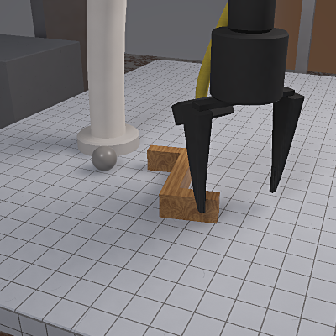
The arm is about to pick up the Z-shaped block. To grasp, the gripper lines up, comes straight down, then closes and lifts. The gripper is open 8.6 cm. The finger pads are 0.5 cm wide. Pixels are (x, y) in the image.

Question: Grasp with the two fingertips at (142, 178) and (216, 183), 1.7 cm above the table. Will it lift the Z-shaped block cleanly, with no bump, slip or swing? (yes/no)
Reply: yes
